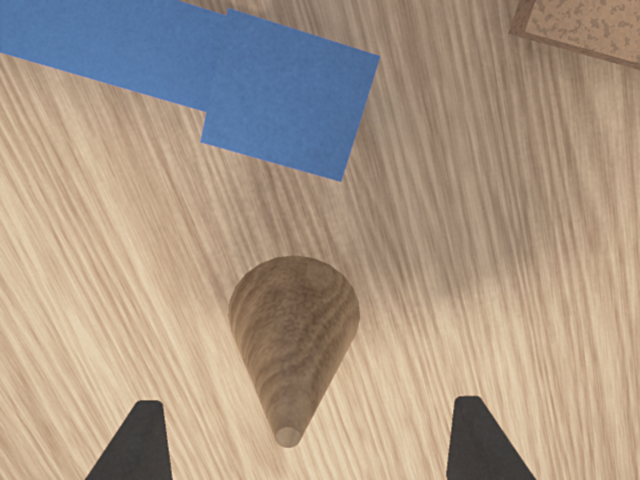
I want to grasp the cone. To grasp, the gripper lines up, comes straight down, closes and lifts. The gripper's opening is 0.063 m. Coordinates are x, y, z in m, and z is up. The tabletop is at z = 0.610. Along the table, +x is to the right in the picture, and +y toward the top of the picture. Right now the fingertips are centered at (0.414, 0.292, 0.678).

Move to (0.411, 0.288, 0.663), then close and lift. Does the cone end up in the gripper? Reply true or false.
true

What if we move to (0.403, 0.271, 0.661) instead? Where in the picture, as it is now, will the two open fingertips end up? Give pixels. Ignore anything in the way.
(152, 459) and (385, 455)

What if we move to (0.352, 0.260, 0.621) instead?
(43, 401) and (223, 399)

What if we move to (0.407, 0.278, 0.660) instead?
(165, 436) and (399, 433)

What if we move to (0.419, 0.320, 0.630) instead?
(219, 248) and (431, 247)

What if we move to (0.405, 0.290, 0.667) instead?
(144, 419) and (400, 415)

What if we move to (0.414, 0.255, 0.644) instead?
(210, 458) and (409, 455)
